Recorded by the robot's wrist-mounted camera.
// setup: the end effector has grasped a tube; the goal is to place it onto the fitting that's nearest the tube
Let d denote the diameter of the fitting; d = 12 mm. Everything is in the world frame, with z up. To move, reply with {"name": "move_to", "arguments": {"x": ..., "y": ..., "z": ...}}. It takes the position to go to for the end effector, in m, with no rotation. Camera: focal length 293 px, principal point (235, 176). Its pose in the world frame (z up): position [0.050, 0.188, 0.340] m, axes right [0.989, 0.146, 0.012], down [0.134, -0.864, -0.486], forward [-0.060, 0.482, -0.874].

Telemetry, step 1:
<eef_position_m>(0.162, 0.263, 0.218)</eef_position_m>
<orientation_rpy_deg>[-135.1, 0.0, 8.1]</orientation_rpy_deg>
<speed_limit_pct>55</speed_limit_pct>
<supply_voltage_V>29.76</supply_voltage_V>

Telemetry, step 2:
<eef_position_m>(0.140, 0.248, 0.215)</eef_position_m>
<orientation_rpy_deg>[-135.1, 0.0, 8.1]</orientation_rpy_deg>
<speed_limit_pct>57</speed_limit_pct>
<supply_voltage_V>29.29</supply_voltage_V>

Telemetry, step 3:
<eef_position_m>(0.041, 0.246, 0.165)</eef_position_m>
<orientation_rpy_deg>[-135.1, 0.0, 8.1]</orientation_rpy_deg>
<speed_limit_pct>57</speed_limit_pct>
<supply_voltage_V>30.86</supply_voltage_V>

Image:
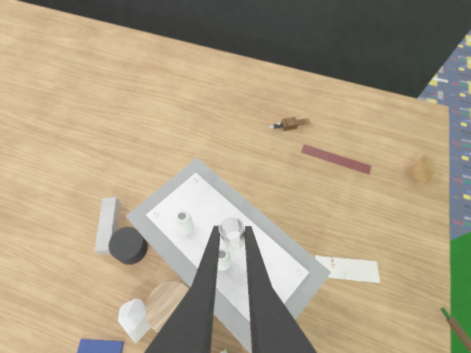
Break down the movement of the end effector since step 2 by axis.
(-0.099, -0.002, -0.050)
